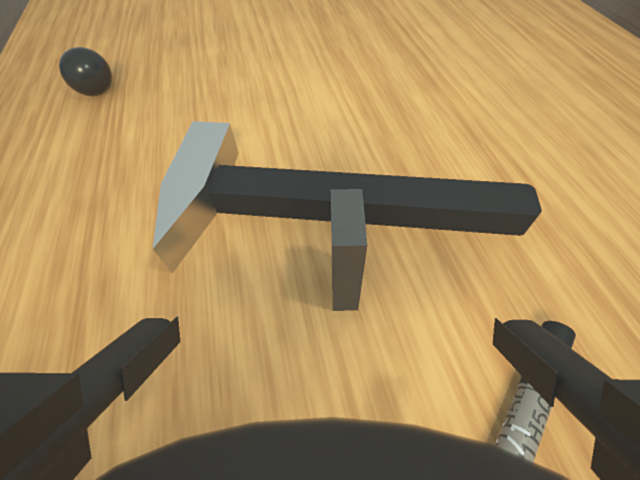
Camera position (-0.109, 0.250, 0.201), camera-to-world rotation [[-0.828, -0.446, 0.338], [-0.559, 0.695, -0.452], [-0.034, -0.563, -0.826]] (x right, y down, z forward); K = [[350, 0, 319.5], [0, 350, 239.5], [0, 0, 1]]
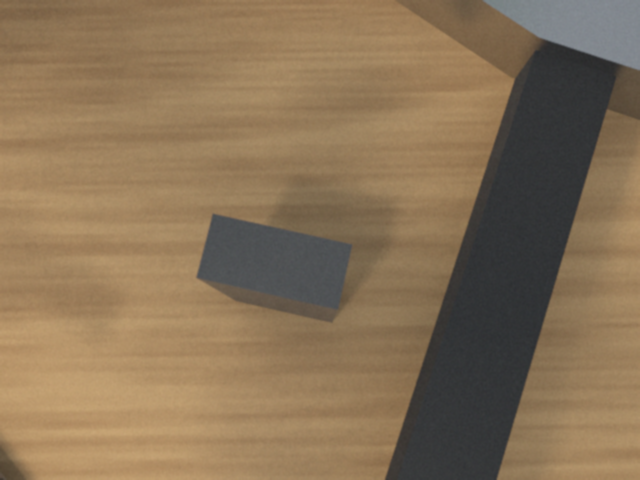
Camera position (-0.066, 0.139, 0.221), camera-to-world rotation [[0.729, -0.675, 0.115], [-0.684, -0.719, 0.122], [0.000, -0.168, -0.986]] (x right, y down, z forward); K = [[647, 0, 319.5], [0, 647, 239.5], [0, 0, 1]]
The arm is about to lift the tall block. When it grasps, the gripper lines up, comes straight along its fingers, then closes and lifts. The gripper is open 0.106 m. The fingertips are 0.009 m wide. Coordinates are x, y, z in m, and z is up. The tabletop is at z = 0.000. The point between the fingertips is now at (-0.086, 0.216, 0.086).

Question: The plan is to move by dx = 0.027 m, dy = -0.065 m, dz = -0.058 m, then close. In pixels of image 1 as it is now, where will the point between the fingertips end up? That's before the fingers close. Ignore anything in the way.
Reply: (354, 249)

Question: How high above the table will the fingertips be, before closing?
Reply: 0.029 m

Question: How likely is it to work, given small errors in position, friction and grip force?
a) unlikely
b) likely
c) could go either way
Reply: b

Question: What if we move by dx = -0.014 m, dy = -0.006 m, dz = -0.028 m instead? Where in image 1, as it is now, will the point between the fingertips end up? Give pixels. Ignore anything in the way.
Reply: (370, 361)

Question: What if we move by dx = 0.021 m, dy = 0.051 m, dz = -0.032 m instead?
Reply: (209, 442)

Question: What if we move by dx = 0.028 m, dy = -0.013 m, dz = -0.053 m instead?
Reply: (301, 315)

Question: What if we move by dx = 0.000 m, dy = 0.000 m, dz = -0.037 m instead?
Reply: (333, 360)

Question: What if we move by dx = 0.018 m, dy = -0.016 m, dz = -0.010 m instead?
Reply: (317, 283)

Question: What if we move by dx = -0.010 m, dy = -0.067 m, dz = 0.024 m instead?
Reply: (458, 171)

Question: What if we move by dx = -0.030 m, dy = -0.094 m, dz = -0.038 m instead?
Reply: (480, 240)

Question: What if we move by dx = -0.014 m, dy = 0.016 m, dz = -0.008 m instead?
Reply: (342, 402)
